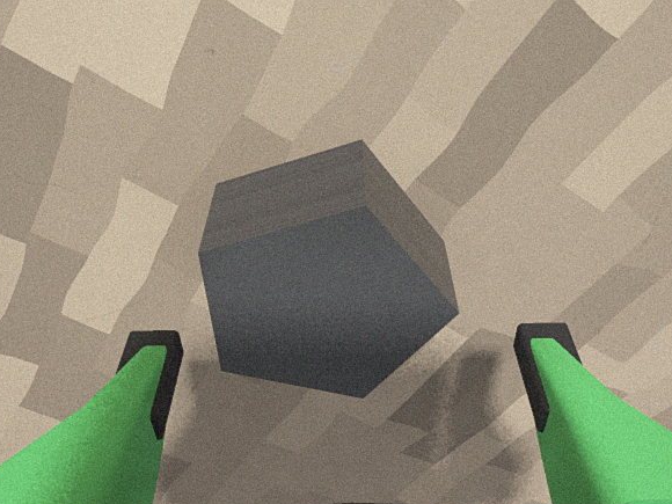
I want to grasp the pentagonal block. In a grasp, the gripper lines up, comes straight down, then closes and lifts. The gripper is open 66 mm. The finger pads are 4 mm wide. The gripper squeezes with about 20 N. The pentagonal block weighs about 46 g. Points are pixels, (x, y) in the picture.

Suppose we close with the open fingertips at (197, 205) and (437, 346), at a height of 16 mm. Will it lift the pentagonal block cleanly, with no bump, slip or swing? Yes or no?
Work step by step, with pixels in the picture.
Way in: clear.
The fingers overlap it by 9 mm from their tips.
Width at the pads: 52 mm
Once gripped, the pads press on it about 10° from head-on.
Weight: about 46 g
Center of mass: (322, 276), 5 mm horizontally from the middle of where it's gripped
The pads can hold that.
Answer: Yes
